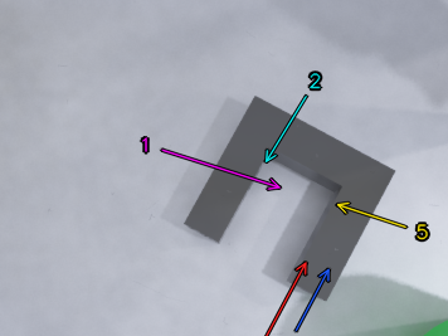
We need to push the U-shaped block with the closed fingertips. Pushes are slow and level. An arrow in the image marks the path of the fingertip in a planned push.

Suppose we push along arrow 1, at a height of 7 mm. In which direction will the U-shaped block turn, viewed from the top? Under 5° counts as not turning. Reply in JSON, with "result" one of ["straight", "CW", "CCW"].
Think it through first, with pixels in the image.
The push goes from (162, 150) to (279, 187).
In the image, it goes mostly right.
The center of mass is at (293, 189).
The push's line passes through the center of mass.
Pushing right, through the center of mass, slides it with almost no turn.
Answer: {"result": "straight"}
